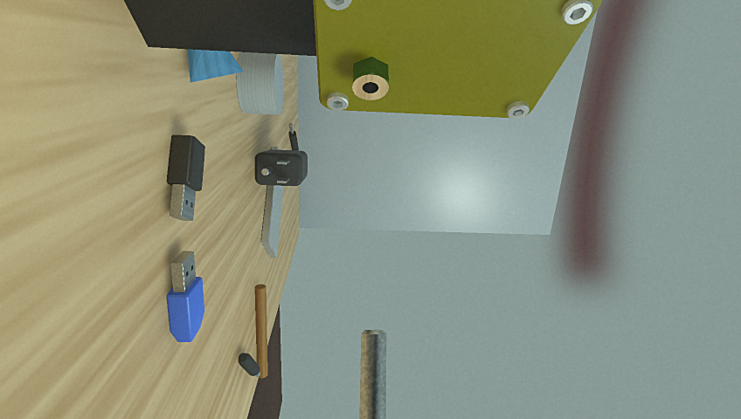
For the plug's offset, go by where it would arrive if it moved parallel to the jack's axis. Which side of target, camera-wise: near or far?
Near.
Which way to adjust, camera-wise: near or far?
Far.
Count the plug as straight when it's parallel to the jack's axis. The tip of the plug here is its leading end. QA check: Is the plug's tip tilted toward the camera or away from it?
The tip is tilted 13° toward the camera.
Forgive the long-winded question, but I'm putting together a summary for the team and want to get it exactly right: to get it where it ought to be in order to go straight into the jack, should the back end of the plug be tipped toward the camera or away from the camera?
Toward
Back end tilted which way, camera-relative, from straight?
Away from the camera.
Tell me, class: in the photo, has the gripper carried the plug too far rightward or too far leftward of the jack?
It has carried it too far rightward.
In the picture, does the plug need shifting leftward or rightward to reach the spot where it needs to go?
It needs shifting leftward.
